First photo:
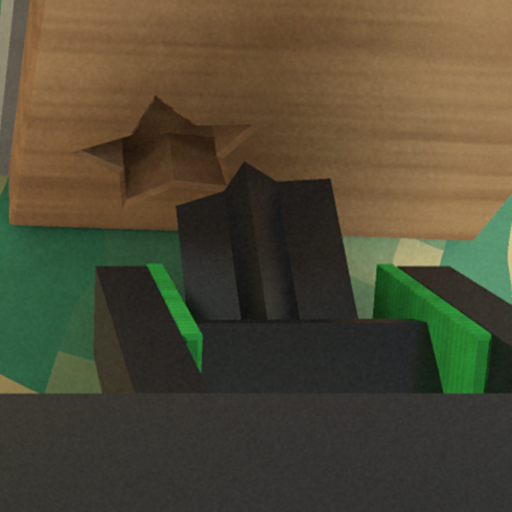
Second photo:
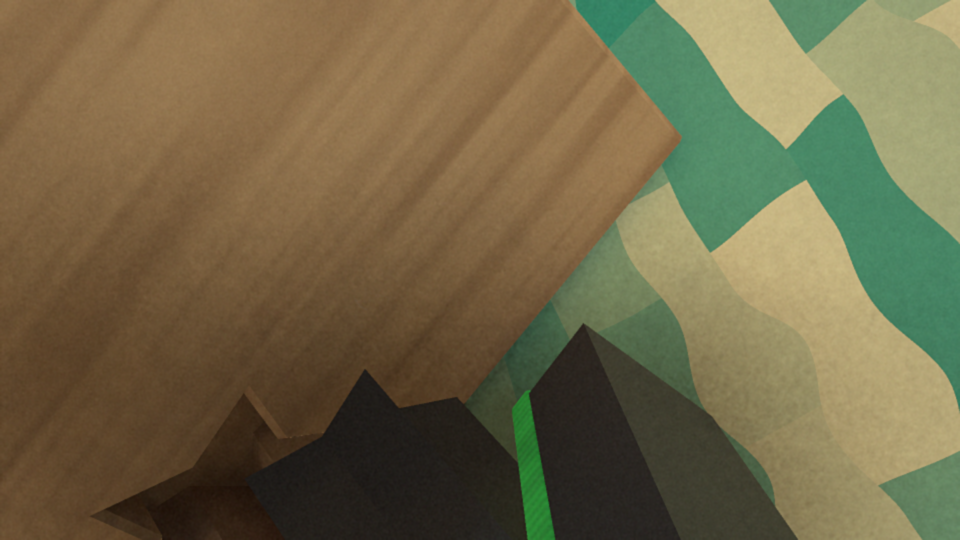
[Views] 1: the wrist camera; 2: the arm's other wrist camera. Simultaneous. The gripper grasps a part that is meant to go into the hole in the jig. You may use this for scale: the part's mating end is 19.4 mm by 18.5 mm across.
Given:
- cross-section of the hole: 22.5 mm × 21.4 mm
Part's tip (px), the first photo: (254,205)
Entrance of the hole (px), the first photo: (168,157)
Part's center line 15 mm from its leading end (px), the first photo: (270,308)
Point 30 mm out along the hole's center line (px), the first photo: (189,364)
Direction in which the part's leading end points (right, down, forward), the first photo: [-0.01, -0.85, 0.53]
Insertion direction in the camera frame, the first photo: [-0.01, -0.85, 0.53]
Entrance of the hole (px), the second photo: (235,501)
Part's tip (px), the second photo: (354,462)
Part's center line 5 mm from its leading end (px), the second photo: (386,504)
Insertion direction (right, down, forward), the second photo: [-0.58, -0.54, 0.61]
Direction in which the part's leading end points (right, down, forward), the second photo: [-0.58, -0.54, 0.61]
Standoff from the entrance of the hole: 7.2 mm
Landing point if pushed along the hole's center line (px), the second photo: (311,407)
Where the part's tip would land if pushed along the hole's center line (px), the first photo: (247,159)

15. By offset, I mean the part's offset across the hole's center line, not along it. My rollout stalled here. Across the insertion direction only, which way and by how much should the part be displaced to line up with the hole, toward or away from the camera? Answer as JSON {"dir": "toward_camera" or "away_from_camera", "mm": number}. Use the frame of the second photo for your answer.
{"dir": "away_from_camera", "mm": 4.6}

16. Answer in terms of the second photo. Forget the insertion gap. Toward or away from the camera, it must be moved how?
Away from the camera

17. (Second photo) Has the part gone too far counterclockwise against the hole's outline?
Yes

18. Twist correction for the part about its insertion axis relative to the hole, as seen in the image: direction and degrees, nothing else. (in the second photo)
clockwise 4°

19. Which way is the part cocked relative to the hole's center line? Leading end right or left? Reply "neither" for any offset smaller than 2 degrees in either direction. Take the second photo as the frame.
neither
